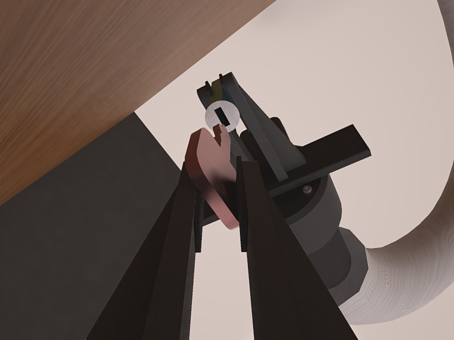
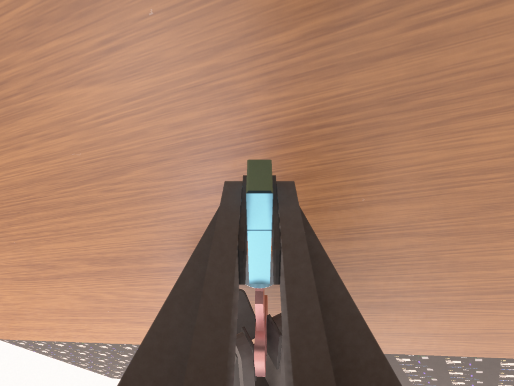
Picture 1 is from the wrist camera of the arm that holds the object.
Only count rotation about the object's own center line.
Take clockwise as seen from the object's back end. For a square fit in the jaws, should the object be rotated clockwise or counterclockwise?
clockwise
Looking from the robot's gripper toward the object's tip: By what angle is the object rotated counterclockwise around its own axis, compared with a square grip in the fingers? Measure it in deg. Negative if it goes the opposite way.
31
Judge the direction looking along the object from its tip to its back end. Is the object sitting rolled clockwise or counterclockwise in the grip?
clockwise
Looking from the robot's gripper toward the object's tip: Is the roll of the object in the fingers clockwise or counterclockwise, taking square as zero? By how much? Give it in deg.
31 degrees counterclockwise
